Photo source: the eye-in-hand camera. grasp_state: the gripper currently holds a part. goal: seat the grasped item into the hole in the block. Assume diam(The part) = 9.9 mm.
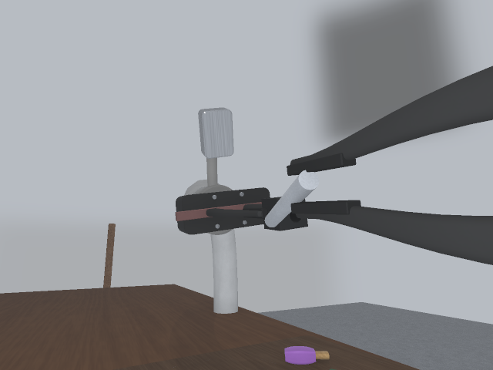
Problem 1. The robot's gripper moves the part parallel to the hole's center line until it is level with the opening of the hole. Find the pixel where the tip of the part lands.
(270, 220)

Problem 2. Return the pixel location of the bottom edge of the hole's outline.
(295, 222)

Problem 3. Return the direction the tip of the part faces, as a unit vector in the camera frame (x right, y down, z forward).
[-0.13, 0.34, 0.93]

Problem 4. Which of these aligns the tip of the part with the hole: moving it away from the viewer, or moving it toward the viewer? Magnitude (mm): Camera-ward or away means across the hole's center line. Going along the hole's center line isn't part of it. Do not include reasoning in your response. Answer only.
away, 21.4 mm

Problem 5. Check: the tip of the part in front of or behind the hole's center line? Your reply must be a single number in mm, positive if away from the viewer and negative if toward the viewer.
-21.4

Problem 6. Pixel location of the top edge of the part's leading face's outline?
(271, 213)

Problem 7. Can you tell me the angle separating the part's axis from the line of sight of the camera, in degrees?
18 degrees

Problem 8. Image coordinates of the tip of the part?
(271, 220)

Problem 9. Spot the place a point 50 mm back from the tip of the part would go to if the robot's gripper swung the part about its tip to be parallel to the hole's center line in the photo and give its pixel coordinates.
(311, 224)

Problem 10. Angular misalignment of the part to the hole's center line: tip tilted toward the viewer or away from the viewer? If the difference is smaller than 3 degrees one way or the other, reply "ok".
away

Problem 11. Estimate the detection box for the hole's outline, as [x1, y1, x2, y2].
[290, 207, 302, 222]

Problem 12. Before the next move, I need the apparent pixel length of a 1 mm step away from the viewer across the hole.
1.2

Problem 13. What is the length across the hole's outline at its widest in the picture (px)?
14 px

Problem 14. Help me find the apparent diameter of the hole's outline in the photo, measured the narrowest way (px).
12 px

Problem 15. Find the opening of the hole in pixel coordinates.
(296, 215)

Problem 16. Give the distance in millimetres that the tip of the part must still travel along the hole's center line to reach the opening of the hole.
1.9 mm
